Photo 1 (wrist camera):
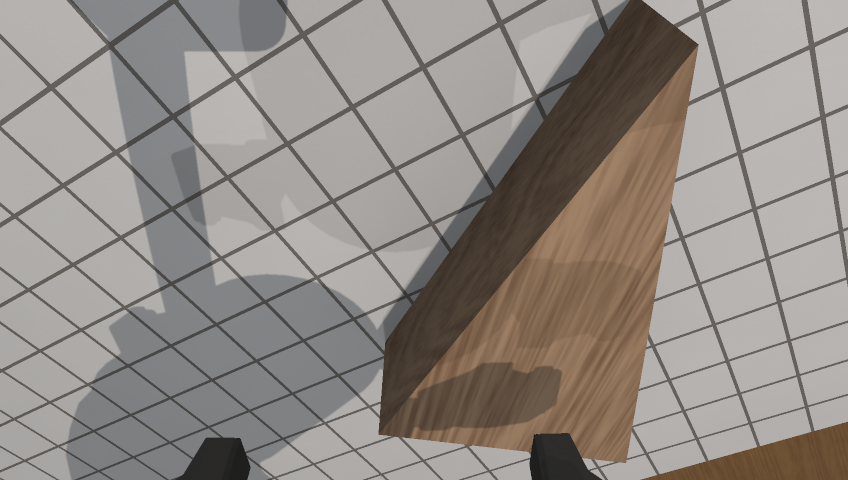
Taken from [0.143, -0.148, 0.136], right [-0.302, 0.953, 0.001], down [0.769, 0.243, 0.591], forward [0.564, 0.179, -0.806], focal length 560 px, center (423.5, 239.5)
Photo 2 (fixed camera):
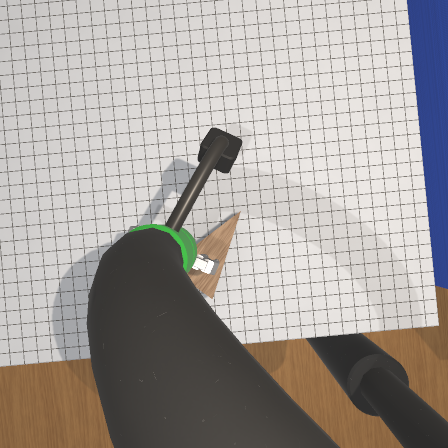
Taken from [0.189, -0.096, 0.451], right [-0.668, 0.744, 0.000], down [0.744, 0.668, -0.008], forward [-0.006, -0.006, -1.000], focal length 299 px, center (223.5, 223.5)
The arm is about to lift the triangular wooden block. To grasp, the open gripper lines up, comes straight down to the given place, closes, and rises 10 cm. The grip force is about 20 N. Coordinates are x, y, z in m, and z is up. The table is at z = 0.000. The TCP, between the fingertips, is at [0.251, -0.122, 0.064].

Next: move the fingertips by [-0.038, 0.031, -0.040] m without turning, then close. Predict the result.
It's held firmly, and lifts cleanly.

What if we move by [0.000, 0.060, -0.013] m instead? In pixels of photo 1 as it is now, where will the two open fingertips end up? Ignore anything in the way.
[493, 447] and [737, 445]

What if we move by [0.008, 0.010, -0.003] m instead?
[286, 465] and [551, 461]

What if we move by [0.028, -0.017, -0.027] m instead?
[197, 412] and [419, 409]

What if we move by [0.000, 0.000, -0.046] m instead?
[286, 309] and [506, 305]

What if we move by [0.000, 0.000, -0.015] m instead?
[260, 397] and [520, 394]
